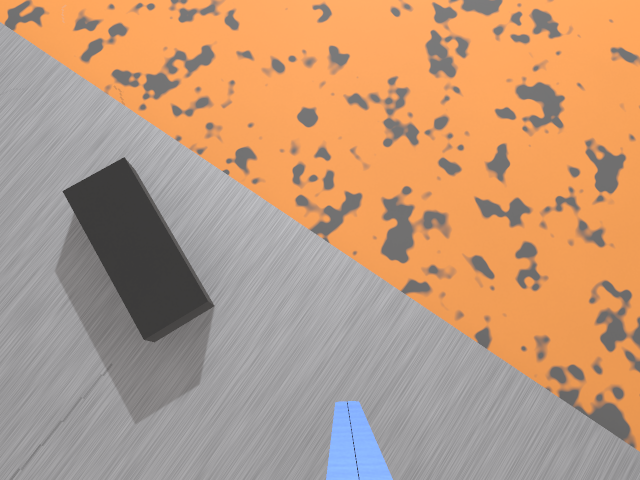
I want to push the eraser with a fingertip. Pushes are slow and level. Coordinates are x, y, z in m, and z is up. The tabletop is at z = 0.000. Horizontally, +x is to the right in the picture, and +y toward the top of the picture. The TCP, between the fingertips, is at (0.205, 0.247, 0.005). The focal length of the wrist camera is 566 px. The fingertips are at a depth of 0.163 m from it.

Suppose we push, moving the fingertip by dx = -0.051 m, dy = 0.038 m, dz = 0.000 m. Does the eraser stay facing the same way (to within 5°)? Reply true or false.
true
